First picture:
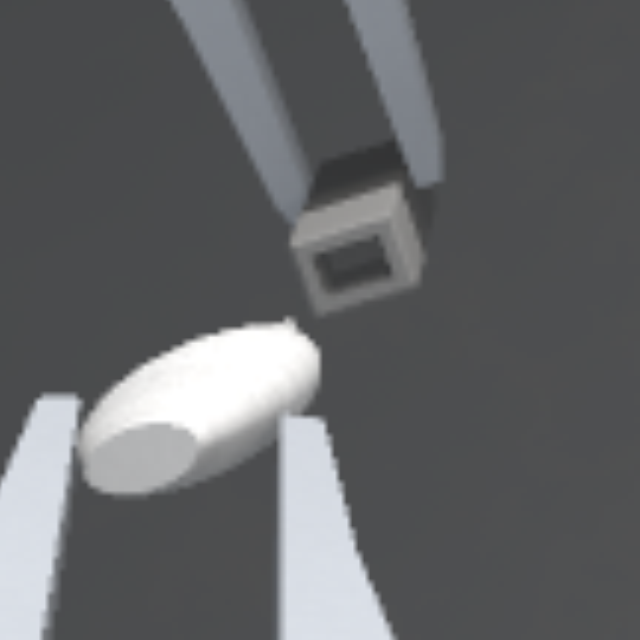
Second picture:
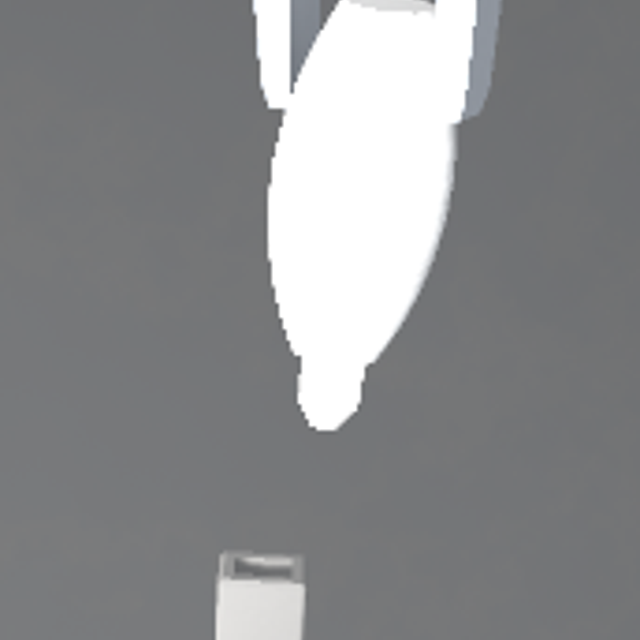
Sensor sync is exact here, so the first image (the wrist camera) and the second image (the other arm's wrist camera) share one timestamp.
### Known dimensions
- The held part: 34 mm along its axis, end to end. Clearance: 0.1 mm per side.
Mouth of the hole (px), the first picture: x=352, y=266
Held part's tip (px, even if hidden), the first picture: x=275, y=344
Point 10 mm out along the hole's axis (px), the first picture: x=339, y=307
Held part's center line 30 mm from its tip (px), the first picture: x=159, y=443
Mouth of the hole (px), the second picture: x=263, y=567
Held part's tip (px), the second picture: x=323, y=424
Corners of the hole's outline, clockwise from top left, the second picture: x=235, y=556, x=292, y=560, x=292, y=577, x=234, y=574
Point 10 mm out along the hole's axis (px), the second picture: x=270, y=457
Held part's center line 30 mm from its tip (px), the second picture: x=381, y=58
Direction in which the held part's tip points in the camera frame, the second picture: [-0.11, 0.74, 0.67]
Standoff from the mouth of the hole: 13.0 mm
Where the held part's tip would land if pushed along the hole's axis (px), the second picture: x=312, y=568
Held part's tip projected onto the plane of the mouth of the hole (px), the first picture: x=295, y=288
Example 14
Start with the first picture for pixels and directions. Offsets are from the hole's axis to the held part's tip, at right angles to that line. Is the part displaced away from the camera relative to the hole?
Yes
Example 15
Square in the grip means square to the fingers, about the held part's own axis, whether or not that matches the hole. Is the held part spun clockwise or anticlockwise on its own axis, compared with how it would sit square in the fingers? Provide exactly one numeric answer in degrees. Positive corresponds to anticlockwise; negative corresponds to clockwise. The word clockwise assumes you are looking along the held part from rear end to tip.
+25.3
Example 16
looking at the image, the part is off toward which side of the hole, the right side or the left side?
the left side
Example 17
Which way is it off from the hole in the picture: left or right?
Left
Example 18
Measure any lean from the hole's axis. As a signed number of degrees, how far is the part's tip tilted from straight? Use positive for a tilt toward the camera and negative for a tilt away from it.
-3.8°
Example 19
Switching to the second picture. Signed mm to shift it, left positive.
4.1 mm
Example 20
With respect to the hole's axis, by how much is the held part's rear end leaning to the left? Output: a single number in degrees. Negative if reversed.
-4.0
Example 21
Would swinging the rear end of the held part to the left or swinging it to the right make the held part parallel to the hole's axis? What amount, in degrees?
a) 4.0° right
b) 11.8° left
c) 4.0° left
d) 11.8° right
c
